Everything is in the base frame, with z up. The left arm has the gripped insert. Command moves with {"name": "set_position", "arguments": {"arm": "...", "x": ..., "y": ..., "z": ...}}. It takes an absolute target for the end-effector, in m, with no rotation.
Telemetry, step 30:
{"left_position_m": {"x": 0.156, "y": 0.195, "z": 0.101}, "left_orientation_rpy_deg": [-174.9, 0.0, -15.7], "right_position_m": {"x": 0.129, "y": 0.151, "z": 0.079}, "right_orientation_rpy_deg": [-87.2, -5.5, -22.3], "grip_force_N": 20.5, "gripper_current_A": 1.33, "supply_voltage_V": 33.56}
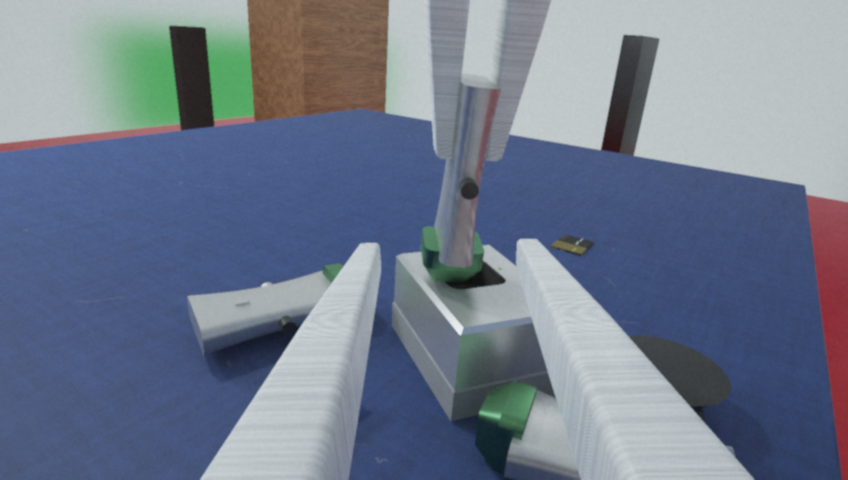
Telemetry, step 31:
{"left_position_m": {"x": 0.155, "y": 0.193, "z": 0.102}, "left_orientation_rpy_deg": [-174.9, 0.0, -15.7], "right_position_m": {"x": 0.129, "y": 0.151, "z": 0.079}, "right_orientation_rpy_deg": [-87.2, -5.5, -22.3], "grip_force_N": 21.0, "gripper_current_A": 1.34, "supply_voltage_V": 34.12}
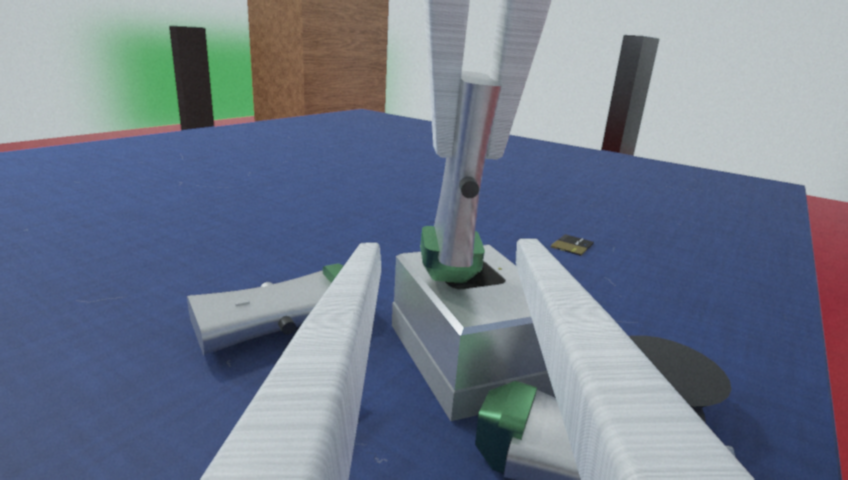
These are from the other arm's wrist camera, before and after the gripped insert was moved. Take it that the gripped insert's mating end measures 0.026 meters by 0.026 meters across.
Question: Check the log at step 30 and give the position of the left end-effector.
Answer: {"x": 0.156, "y": 0.195, "z": 0.101}

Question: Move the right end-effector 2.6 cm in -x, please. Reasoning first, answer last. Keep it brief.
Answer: Now at {"x": 0.129, "y": 0.151, "z": 0.079}
Move by {"x": -0.026, "y": 0.000, "z": 0.000}
x: 0.129 - 0.026 = 0.103
y: 0.151 + 0.000 = 0.151
z: 0.079 + 0.000 = 0.079
=> {"name": "set_position", "arguments": {"arm": "right", "x": 0.103, "y": 0.151, "z": 0.079}}
